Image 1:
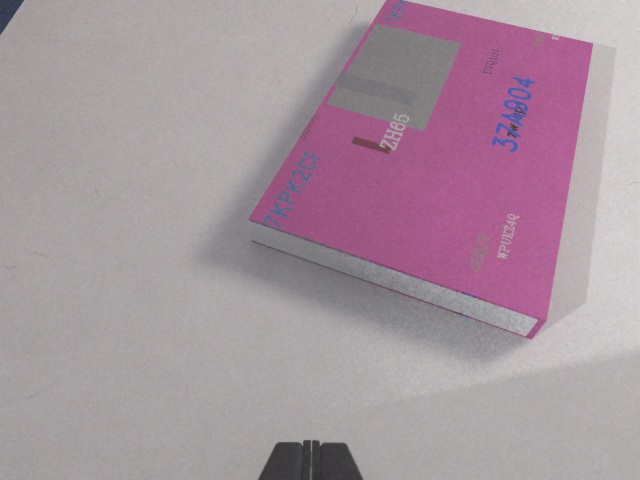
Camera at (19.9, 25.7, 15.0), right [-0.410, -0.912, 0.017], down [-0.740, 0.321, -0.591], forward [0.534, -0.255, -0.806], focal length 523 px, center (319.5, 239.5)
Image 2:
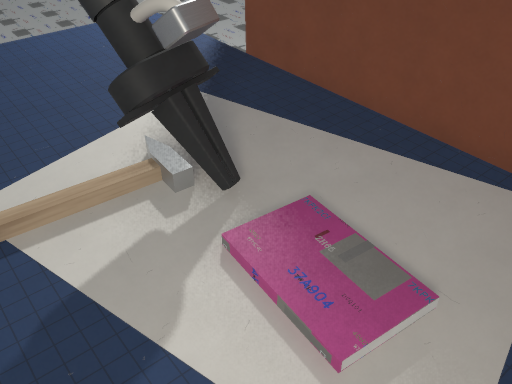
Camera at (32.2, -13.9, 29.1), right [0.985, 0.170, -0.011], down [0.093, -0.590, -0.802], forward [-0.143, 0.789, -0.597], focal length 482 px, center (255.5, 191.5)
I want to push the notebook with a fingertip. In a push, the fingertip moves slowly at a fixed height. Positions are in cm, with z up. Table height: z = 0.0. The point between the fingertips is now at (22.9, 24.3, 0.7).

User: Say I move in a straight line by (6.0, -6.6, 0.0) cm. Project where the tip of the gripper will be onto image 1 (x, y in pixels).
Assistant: (415, 218)

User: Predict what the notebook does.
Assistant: It slides along with almost no turn.
